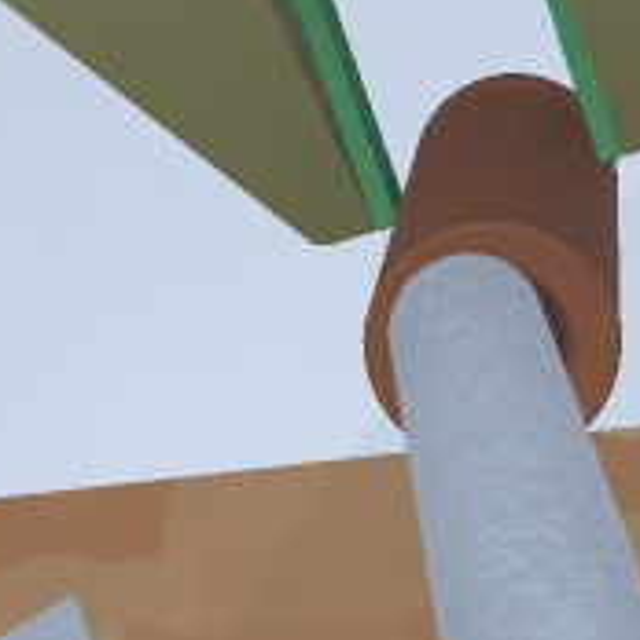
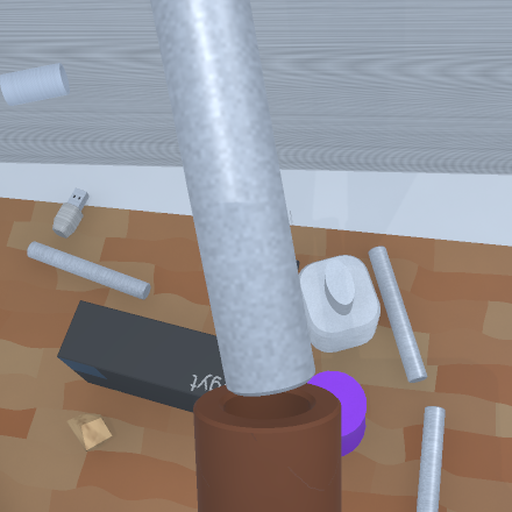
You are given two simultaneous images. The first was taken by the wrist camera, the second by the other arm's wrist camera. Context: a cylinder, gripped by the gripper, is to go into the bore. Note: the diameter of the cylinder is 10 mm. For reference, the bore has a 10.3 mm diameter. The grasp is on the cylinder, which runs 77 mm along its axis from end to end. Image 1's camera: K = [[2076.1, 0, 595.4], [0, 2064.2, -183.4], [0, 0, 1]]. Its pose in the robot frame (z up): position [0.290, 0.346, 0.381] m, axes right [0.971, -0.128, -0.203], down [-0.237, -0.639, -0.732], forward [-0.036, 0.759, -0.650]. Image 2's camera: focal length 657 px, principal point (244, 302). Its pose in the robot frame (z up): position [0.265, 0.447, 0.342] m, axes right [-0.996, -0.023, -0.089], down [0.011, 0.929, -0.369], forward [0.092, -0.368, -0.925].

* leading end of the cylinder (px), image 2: (271, 382)
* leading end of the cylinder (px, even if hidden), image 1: (465, 325)
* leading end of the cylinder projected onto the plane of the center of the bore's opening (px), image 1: (468, 306)
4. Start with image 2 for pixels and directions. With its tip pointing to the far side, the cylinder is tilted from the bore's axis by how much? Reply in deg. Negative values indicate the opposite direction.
-3
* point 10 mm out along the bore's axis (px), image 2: (265, 317)
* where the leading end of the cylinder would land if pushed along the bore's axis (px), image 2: (272, 411)
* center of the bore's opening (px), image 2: (266, 401)
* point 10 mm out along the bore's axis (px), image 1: (483, 410)
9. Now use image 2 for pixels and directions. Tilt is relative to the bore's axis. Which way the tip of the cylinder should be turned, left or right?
It should be turned to the left.
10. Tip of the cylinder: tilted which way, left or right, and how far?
9° to the right
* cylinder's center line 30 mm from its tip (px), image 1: (524, 544)
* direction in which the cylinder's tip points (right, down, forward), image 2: [0.19, 0.97, 0.14]
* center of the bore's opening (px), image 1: (491, 347)
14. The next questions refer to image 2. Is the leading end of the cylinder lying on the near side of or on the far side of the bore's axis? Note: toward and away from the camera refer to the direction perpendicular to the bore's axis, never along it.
near side
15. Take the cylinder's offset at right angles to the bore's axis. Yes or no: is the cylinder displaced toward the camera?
Yes
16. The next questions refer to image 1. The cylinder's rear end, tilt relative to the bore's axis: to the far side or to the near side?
near side
